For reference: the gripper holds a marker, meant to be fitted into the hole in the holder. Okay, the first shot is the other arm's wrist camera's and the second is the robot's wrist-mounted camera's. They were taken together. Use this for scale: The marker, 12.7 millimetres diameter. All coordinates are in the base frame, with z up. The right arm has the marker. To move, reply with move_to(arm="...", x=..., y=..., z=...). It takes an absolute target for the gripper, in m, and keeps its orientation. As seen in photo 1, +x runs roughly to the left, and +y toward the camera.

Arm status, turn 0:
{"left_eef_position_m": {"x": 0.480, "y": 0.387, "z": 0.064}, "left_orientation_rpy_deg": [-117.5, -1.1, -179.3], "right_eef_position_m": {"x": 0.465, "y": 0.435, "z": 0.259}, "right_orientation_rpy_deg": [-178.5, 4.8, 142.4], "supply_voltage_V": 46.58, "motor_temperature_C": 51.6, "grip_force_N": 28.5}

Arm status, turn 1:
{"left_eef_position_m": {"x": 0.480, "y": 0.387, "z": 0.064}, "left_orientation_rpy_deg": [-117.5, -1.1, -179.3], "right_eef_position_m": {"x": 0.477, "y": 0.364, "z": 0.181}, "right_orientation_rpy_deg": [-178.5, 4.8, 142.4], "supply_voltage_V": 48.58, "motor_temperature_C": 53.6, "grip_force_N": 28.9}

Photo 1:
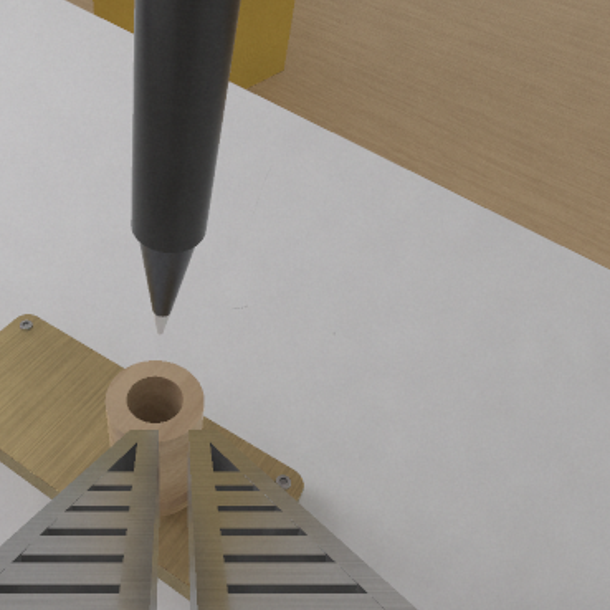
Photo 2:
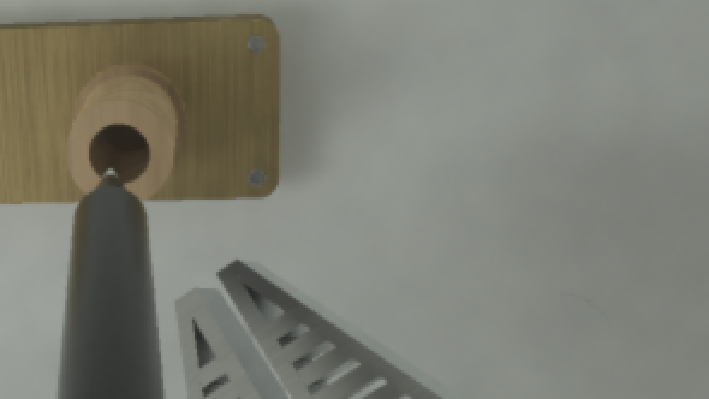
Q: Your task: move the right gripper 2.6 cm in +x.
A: move_to(arm="right", x=0.503, y=0.364, z=0.181)

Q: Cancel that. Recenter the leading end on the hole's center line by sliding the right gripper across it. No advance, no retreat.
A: move_to(arm="right", x=0.478, y=0.366, z=0.181)
